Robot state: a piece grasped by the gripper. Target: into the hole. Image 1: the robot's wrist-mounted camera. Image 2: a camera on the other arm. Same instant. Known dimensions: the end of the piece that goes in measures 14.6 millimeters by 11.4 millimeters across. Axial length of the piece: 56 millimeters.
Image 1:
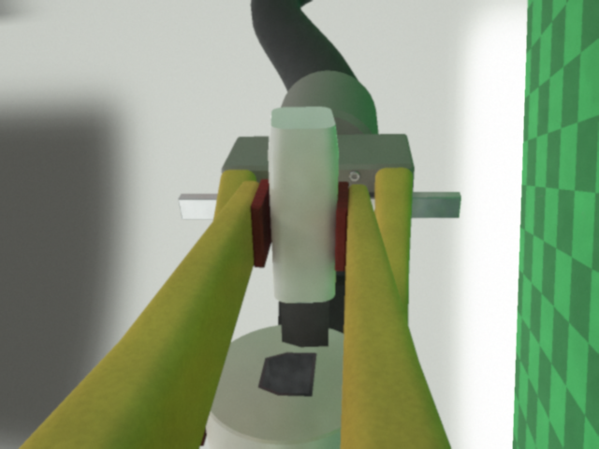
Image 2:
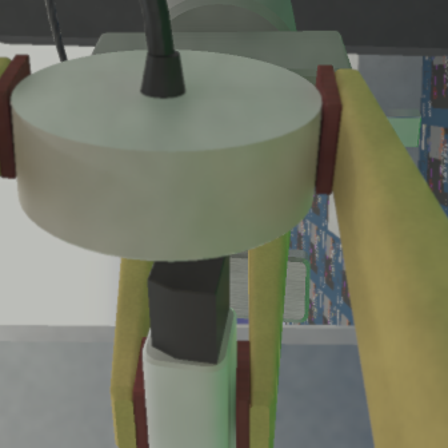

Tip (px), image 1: [304, 328]
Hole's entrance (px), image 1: [288, 372]
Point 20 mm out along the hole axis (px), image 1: [283, 308]
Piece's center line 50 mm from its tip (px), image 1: [302, 145]
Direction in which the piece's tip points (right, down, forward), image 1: [0.00, 0.88, 0.47]
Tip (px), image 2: [188, 262]
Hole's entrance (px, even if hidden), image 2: [162, 185]
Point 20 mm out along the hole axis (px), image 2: [161, 291]
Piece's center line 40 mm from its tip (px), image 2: [194, 438]
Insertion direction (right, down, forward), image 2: [0.01, -0.93, -0.36]
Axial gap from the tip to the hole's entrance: 12.6 mm
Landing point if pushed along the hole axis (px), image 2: [190, 193]
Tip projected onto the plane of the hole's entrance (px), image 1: [306, 367]
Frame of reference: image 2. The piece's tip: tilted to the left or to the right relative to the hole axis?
Left
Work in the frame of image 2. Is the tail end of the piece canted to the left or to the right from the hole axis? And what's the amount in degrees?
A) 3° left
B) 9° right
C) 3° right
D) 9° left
C
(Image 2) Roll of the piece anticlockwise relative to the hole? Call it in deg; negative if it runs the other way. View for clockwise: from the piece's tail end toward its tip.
+7
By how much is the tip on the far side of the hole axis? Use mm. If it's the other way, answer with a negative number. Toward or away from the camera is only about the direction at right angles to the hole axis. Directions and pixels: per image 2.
-2.6
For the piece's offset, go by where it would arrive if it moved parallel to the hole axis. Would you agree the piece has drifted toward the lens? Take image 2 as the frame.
Yes
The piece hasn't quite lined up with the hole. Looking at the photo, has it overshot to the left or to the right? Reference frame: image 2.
It has overshot to the right.
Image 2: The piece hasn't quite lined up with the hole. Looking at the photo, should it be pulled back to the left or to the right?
It should be pulled back to the left.
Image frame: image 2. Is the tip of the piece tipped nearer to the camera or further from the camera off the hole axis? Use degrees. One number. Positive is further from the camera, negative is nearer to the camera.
-5
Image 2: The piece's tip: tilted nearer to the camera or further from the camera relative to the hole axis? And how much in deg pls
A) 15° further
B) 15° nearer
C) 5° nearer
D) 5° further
C
